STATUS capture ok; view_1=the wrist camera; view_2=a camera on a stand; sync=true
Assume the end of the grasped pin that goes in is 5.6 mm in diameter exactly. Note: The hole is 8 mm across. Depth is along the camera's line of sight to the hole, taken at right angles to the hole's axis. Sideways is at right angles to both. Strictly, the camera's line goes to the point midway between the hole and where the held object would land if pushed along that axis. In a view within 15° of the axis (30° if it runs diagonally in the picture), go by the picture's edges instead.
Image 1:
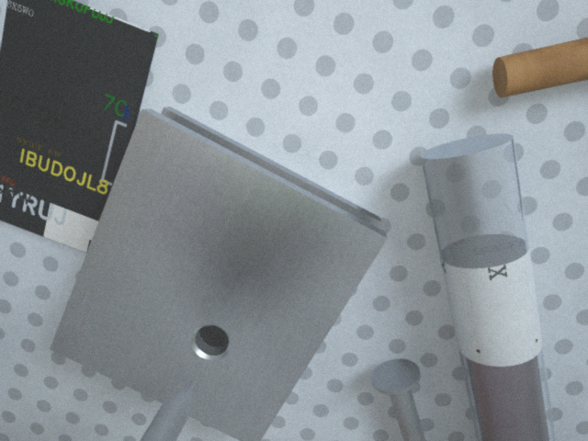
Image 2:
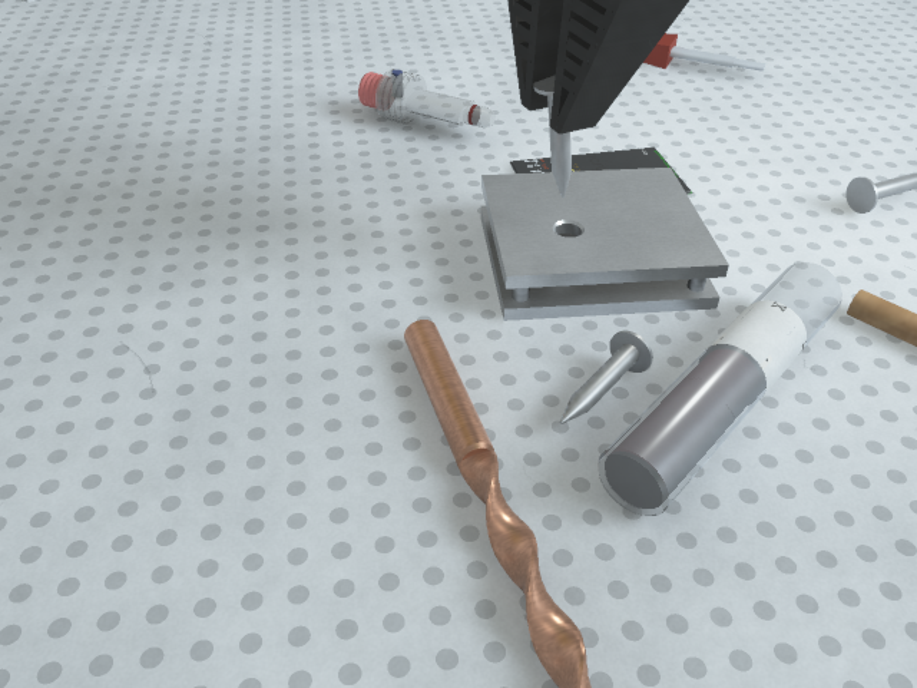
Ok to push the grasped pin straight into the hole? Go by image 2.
No. Swing the grasped pin's tail end 8° to the right, pivoting on its tip. Move the grasped pin 3 mm to the right. Then guide it straight in.
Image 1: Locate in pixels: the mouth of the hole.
(210, 342)
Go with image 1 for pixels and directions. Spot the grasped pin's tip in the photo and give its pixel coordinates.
(192, 381)
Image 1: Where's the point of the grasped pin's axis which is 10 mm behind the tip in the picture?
(170, 419)
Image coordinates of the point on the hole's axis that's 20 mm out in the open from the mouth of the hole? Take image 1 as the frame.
(182, 402)
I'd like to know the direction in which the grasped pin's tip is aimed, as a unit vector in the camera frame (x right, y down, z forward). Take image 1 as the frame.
[0.19, -0.37, 0.91]
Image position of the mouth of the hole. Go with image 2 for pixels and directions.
(568, 228)
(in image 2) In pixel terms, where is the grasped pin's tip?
(563, 197)
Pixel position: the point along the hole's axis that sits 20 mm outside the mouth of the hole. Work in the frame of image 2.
(575, 167)
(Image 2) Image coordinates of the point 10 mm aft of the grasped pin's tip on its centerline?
(561, 165)
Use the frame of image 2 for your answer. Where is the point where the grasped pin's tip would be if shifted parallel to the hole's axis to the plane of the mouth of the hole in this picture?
(559, 229)
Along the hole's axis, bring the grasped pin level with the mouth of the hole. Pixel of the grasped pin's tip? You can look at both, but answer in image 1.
(206, 351)
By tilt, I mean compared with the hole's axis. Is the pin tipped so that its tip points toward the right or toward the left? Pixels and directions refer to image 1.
Its tip points toward the right.
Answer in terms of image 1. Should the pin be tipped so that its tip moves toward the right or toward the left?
Its tip should move toward the left.
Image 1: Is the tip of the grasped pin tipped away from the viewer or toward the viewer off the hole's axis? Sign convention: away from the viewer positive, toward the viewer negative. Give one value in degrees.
-7
